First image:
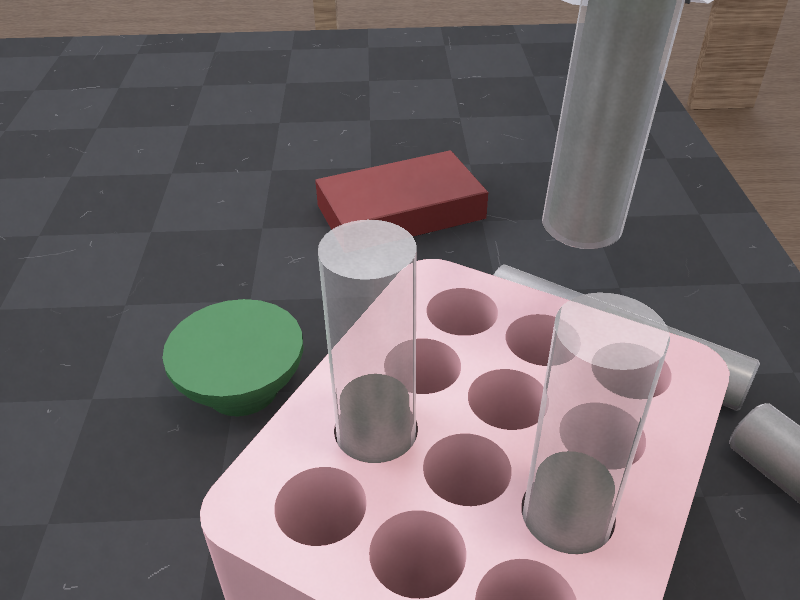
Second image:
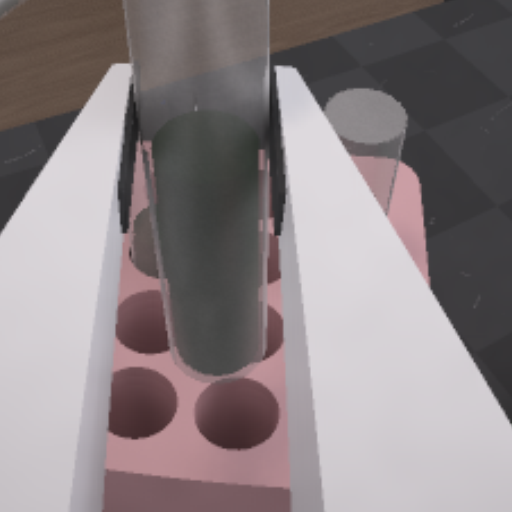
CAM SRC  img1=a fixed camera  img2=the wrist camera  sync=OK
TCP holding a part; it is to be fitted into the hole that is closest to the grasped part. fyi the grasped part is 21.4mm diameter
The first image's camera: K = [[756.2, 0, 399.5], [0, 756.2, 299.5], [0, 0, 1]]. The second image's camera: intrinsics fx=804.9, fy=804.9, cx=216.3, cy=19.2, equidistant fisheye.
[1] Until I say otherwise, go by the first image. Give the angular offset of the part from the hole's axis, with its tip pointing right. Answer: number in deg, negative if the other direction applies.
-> -1.9
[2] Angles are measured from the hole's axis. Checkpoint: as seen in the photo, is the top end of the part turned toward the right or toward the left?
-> right
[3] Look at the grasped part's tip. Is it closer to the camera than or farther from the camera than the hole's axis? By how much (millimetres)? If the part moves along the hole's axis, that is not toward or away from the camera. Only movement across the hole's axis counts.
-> 3 mm farther
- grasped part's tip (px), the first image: [581, 226]
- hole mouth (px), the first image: [542, 339]
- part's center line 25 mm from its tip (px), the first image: [599, 145]
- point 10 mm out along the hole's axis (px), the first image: [546, 314]
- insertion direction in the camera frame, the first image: [0.01, 0.76, 0.66]
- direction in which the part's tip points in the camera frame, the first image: [-0.02, 0.74, 0.67]
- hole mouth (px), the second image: [236, 412]
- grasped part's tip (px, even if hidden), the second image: [218, 345]
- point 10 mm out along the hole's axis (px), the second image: [237, 395]
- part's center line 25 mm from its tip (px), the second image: [213, 278]
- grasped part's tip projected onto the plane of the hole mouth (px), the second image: [217, 425]
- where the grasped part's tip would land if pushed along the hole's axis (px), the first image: [562, 335]
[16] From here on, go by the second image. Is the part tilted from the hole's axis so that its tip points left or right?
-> right
